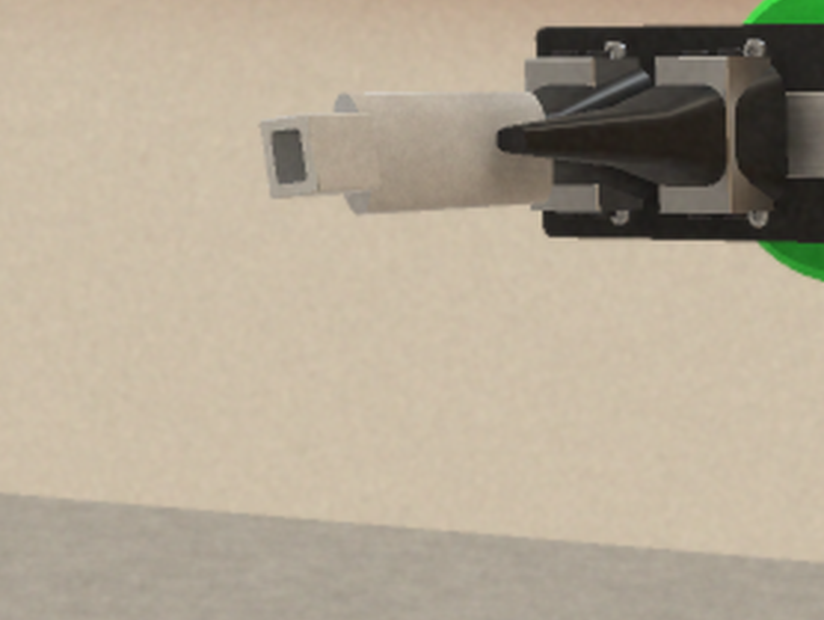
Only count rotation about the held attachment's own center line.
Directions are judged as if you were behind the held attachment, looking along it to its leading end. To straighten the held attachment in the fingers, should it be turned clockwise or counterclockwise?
Counterclockwise

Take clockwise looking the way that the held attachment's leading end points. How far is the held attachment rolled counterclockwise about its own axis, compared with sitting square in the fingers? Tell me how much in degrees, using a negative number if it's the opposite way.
-6.8
